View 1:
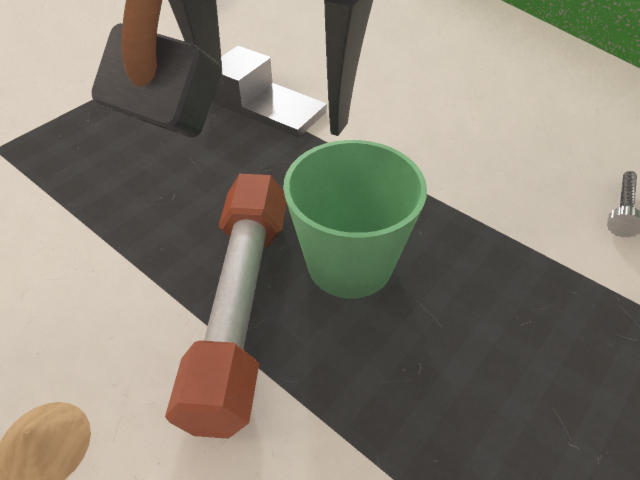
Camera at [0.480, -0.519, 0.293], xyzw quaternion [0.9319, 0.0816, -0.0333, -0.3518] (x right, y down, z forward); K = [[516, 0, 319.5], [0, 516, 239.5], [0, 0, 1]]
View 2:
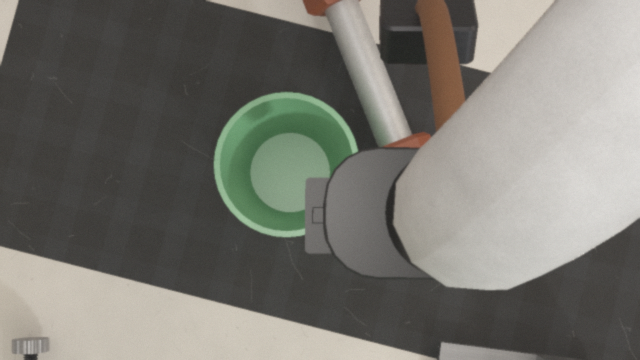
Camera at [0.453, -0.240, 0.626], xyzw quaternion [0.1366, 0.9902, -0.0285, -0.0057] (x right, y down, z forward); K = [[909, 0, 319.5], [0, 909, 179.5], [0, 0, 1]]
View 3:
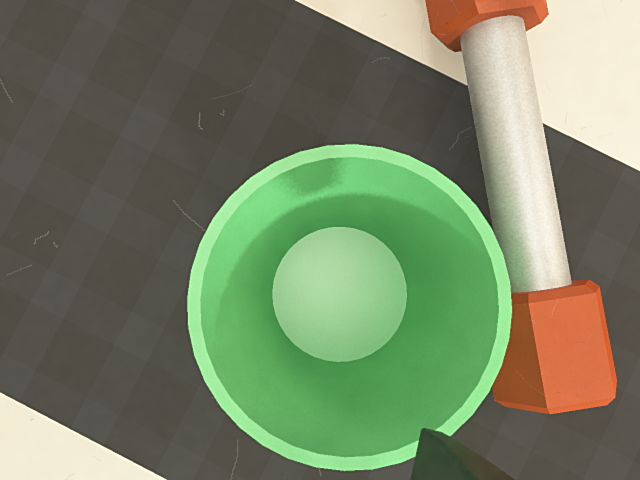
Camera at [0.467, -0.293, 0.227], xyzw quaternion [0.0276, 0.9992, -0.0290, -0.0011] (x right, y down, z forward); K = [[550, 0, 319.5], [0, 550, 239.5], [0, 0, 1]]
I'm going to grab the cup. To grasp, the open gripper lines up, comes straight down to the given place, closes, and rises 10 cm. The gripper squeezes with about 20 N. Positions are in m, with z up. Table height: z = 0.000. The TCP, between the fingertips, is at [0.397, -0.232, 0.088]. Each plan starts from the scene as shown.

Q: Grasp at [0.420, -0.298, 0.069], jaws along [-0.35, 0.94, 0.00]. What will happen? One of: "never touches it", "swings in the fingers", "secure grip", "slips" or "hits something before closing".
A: slips

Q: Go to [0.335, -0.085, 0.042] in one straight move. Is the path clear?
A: Yes.
